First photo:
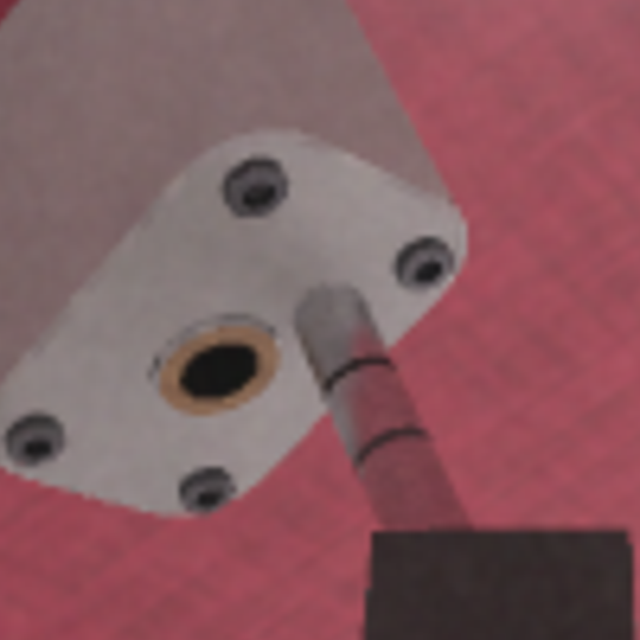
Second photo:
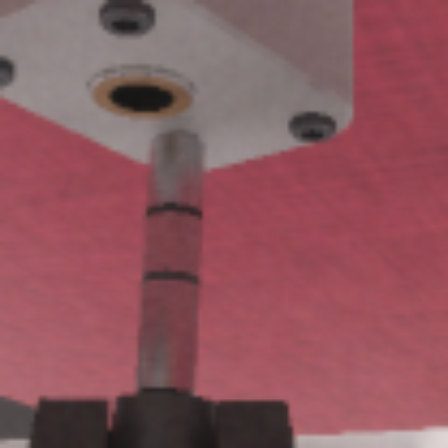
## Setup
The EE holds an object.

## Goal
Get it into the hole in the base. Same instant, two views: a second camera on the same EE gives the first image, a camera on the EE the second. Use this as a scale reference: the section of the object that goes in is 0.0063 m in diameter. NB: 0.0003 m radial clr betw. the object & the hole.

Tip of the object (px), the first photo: [325, 304]
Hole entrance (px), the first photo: [219, 371]
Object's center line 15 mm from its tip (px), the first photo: [386, 440]
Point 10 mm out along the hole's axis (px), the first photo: [255, 462]
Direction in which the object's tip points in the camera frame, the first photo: [-0.44, -0.70, 0.56]
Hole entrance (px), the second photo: [141, 97]
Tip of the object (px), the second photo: [178, 137]
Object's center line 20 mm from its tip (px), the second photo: [169, 310]
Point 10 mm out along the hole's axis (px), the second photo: [135, 187]
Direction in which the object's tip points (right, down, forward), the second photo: [0.02, -0.95, 0.32]
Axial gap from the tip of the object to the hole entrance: 0 mm
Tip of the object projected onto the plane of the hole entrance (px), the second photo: [178, 136]
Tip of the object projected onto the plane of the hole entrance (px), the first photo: [324, 303]
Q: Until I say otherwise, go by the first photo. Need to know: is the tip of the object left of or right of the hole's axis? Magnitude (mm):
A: 10 mm right
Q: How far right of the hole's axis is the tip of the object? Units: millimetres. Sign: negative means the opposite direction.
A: 10
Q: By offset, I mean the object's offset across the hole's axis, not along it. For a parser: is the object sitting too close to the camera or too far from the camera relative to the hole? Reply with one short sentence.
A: It is too close to the camera.
